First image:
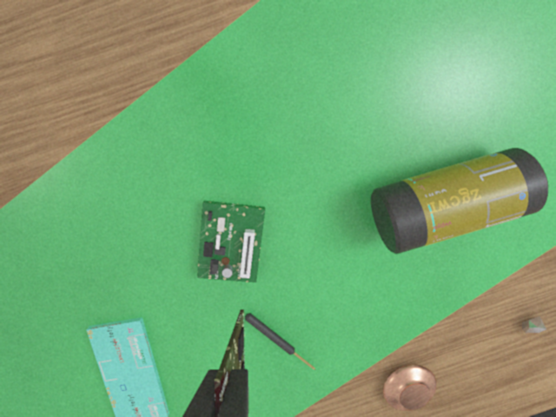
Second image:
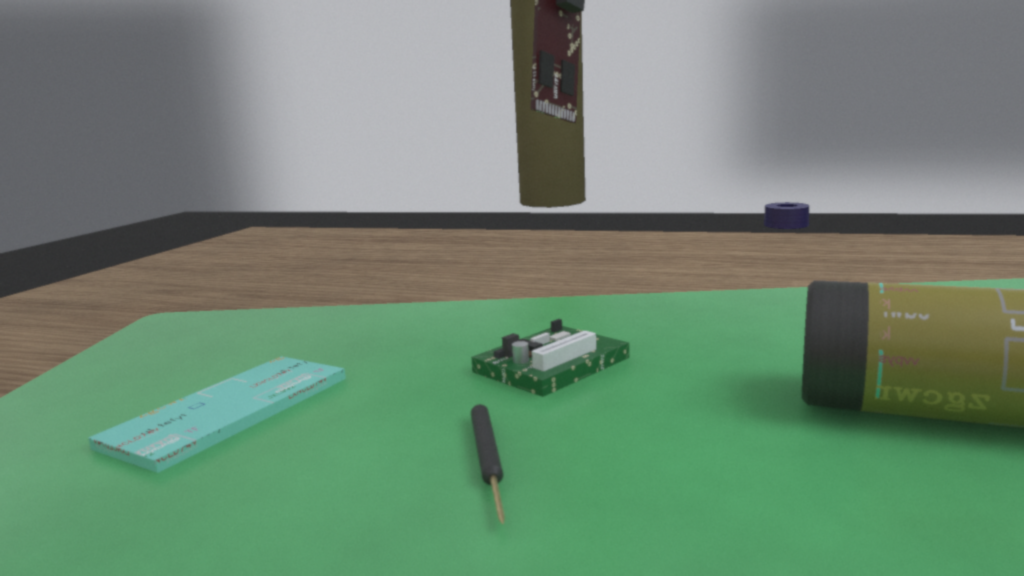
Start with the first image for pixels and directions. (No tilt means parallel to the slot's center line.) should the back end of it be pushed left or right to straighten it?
right
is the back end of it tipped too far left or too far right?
left
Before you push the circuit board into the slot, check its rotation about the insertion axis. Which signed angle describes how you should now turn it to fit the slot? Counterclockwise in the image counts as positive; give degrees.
-8°
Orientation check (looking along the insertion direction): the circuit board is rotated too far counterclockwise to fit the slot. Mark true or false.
True
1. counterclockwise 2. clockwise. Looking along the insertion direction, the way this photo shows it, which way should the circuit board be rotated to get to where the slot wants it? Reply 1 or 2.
2
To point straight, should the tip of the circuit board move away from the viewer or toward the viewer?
toward
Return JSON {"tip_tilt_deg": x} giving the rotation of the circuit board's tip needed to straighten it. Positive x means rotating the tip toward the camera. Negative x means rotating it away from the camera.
{"tip_tilt_deg": 14}
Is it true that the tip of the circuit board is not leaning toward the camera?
Yes
